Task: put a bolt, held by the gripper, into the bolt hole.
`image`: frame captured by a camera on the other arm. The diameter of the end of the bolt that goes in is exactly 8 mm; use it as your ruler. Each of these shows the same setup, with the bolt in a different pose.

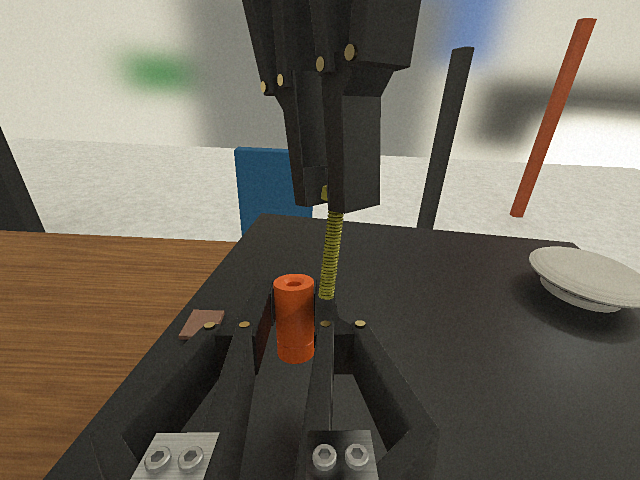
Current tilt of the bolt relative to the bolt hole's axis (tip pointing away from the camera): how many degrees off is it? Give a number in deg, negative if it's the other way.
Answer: 1
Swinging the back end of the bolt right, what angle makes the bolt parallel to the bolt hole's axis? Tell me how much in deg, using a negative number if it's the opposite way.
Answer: -6
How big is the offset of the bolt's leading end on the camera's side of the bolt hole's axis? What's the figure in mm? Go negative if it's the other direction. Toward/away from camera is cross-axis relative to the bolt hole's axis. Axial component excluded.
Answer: 20.6
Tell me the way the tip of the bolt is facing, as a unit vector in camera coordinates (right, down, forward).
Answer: [-0.11, 0.94, 0.31]

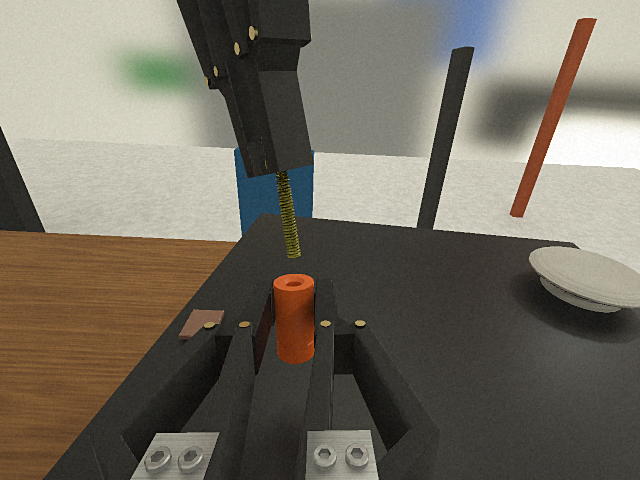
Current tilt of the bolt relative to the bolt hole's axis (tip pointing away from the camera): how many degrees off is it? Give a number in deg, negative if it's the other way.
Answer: -3
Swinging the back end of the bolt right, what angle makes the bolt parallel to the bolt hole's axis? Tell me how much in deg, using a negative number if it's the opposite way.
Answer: 6
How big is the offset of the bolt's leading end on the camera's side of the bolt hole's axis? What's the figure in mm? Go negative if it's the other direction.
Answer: -5.2
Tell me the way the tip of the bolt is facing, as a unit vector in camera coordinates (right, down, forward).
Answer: [0.12, 0.96, 0.27]

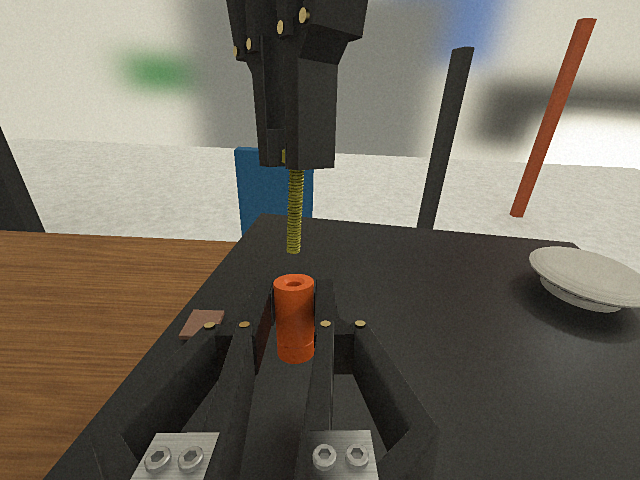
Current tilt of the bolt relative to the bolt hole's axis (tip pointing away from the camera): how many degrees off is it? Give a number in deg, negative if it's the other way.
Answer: 9
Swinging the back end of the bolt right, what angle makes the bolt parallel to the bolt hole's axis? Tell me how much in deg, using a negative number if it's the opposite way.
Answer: -4
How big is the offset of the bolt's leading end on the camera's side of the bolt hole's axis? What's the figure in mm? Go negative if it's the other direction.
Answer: -3.9
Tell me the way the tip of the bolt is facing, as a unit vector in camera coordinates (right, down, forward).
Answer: [-0.08, 0.89, 0.44]
